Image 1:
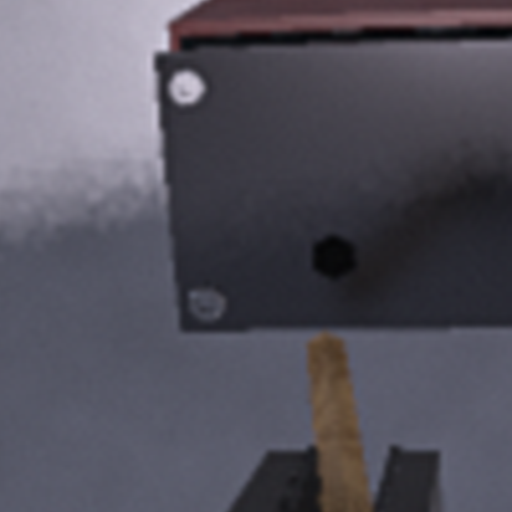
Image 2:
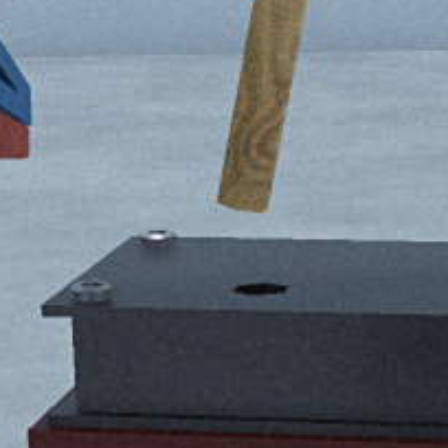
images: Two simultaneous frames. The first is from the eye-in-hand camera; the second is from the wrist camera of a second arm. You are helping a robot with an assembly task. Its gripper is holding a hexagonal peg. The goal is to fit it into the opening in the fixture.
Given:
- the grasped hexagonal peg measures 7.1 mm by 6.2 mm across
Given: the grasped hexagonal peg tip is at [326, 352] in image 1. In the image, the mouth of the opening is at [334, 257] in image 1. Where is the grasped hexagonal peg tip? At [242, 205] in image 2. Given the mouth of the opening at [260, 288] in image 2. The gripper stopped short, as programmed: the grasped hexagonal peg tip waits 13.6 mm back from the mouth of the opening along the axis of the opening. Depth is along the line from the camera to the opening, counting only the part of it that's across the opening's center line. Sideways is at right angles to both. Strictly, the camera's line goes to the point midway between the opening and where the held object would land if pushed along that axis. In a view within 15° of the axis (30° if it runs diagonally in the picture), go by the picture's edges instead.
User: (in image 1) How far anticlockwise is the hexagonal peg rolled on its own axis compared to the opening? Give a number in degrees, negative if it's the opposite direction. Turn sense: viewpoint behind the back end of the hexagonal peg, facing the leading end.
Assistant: 0
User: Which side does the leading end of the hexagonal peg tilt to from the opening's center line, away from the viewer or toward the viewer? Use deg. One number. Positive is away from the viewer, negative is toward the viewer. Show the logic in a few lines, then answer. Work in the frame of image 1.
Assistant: Leading end at [326, 352]
50 mm back along its center line: [343, 487]
If it were straight, that would be at [262, 498]
The difference has a component of 39.9 px toward the viewer
At about 6.85 px/mm, that's 39.9 / 6.85 = 5.8 mm
Its back end leans asin(5.8 / 50) = 7° that way, so its leading end points away from the viewer
=> 7
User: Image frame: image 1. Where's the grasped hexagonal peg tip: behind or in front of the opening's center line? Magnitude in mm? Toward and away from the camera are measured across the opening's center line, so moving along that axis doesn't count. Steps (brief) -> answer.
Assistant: Image 1: leading end at [326, 352], opening at [334, 257]
Image 2: leading end at [242, 205], opening at [260, 288]
Let g be the gap along the axis, d the offset away from image 1's camera, and s the offset to the right in image 1
s ≈ 5.3 mm
In image 1 it looks 13.8 mm out along the axis: 0.35 g + 0.93 d - 0.03 s = 13.8
In image 2 it looks 10.8 mm out along the axis: 0.98 g - 0.17 d - 0.14 s = 10.8
Solving: g = 13.5 mm, d = 9.9 mm
=> behind, 9.9 mm
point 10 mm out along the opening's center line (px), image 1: [323, 278]
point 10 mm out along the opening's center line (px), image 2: [258, 217]
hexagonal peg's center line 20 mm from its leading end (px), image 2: [271, 53]
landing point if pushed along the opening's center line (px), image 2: [245, 307]
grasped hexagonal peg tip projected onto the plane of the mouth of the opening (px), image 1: [339, 321]
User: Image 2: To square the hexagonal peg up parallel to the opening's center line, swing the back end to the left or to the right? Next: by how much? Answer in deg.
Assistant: left, 12°
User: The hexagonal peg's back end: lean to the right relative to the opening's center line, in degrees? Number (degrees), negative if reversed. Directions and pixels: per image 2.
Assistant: 12
